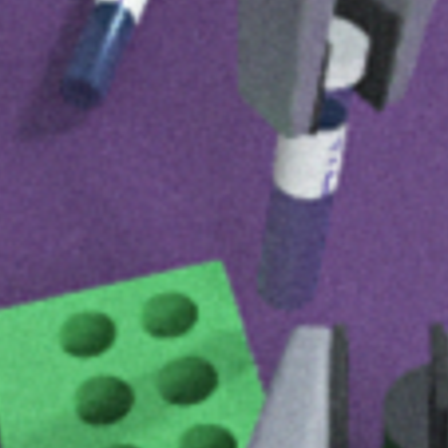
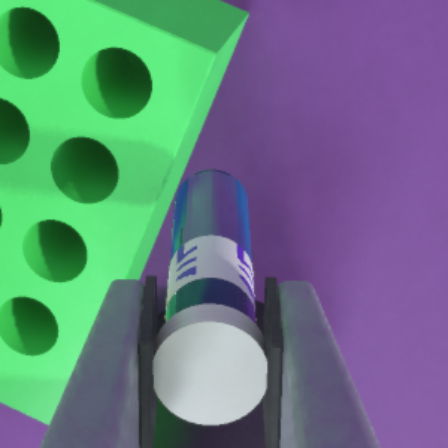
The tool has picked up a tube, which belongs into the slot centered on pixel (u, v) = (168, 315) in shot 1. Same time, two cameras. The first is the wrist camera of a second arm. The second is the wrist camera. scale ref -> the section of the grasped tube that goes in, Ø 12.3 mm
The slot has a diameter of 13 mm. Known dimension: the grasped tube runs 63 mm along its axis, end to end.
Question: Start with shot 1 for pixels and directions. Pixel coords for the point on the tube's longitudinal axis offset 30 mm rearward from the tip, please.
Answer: (304, 180)

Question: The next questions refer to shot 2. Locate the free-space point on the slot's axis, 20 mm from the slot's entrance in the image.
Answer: (82, 118)

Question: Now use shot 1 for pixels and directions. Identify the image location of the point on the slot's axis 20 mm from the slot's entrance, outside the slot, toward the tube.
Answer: (159, 255)

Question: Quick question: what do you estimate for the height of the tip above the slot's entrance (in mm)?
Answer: 9.9 mm

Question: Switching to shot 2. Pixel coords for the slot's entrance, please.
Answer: (116, 83)

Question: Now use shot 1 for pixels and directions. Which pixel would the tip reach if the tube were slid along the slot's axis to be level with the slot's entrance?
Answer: (287, 321)

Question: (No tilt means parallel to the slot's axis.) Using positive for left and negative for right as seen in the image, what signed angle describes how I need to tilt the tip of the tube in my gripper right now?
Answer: -10°

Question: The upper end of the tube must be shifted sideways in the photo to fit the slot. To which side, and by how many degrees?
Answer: Left, 10°

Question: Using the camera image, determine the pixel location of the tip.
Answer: (285, 292)

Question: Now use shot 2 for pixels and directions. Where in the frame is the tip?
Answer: (211, 201)

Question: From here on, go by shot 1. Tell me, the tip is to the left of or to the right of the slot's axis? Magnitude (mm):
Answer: right, 25.1 mm

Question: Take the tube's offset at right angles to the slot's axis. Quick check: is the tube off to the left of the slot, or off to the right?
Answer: It's off to the right.

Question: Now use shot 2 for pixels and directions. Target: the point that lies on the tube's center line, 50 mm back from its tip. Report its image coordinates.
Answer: (210, 330)

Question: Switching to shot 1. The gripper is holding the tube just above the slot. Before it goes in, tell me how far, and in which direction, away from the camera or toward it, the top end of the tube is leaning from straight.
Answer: 7 degrees, away from the camera

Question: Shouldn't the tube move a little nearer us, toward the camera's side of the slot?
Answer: No

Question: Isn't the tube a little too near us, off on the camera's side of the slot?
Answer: Yes

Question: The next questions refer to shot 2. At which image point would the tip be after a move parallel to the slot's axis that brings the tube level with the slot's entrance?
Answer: (223, 181)

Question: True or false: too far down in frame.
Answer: True

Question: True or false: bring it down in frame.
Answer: False

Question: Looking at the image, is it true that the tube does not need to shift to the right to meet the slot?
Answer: Yes

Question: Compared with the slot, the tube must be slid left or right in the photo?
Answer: Left
